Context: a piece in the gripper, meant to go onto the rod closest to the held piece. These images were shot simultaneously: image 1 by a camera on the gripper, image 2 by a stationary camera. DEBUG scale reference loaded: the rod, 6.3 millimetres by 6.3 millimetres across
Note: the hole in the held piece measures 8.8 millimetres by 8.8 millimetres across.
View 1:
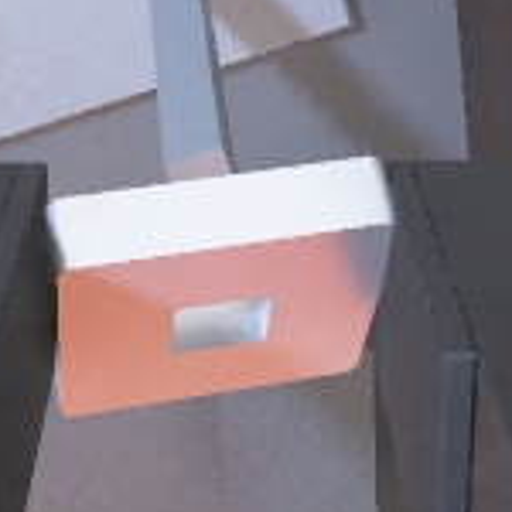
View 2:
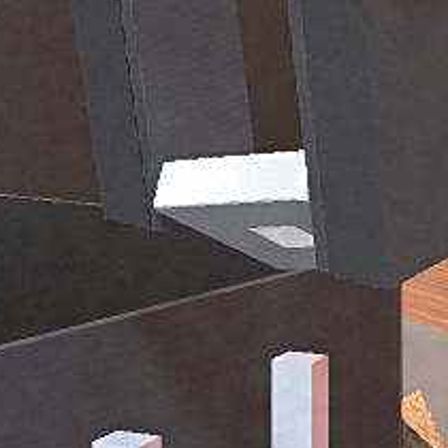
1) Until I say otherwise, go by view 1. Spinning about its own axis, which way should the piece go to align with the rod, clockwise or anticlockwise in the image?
It should go anticlockwise.
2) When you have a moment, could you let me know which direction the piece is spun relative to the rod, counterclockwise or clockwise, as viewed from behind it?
Clockwise
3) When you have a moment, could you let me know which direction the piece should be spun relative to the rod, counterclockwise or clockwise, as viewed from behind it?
Counterclockwise
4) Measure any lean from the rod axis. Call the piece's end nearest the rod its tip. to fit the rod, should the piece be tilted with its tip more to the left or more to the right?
right
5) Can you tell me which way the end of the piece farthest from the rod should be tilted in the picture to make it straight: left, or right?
Left
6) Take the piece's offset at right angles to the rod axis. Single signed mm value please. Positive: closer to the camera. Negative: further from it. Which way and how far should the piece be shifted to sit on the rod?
-3.3
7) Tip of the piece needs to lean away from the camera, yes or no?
Yes
